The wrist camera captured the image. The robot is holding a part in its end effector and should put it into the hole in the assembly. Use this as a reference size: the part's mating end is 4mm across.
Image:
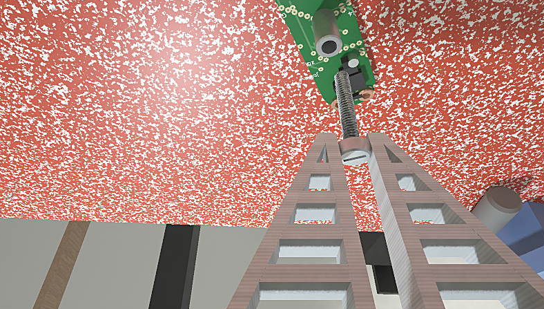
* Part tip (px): [341, 76]
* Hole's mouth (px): [329, 47]
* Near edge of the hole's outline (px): [327, 40]
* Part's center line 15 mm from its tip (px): [348, 120]
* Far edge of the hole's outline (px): [330, 53]
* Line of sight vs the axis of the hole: 35°
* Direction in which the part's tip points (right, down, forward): [0.00, -0.84, 0.54]
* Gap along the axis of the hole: 20.7 mm
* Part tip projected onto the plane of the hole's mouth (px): [331, 33]
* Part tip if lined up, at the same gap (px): [337, 89]
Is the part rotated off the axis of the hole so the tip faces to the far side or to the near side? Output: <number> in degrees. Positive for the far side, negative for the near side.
-6
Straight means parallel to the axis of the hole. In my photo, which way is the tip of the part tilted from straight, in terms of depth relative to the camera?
Toward the camera
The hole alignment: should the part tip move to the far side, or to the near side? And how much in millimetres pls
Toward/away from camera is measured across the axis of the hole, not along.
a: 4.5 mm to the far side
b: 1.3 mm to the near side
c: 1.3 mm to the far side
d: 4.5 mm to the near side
a
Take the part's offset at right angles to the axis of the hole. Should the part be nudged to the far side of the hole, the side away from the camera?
Yes
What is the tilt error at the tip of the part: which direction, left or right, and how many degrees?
Right, 2°
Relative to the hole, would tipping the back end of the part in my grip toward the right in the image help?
Yes
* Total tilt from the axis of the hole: 7°
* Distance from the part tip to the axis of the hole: 4.8 mm
